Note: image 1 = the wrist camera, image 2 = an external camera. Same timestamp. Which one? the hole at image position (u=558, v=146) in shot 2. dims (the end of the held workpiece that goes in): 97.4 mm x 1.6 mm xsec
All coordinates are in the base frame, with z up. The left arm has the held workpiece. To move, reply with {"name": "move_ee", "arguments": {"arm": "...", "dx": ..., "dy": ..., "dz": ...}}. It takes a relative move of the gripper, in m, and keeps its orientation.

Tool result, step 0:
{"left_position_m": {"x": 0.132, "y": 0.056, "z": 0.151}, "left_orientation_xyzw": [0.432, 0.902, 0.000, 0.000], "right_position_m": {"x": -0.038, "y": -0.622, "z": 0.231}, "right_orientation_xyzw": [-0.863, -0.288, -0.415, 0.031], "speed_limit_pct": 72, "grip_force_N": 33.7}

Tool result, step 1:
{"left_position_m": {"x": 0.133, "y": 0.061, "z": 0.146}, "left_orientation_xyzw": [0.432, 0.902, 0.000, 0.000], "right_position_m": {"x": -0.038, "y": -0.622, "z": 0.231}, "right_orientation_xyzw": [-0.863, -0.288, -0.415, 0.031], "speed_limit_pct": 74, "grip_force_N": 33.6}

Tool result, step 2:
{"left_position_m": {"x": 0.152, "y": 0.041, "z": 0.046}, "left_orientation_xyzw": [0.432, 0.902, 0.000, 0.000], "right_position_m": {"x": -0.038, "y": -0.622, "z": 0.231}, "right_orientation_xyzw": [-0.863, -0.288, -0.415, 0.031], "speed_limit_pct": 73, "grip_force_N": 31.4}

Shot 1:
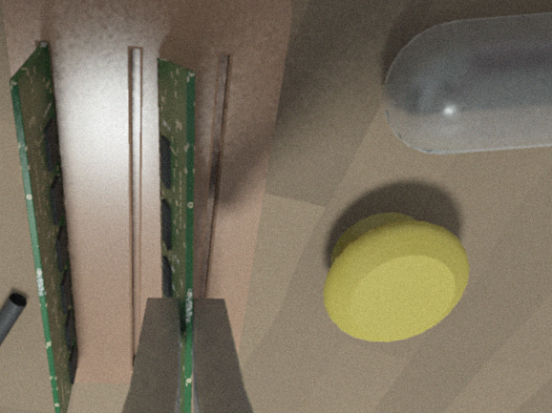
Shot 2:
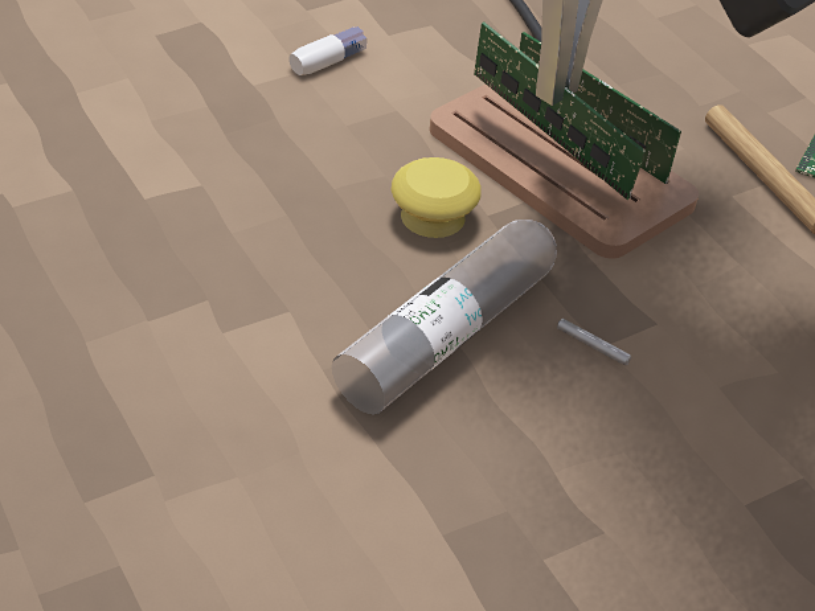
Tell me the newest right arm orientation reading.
[-0.863, -0.288, -0.415, 0.031]

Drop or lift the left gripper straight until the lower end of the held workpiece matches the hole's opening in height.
{"name": "move_ee", "arguments": {"arm": "left", "dx": 0.000, "dy": 0.000, "dz": -0.011}}

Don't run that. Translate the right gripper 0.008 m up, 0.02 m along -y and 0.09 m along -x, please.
{"name": "move_ee", "arguments": {"arm": "right", "dx": -0.090, "dy": -0.020, "dz": 0.008}}

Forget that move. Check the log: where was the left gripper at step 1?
{"x": 0.133, "y": 0.061, "z": 0.146}

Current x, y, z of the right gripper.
{"x": -0.038, "y": -0.622, "z": 0.231}
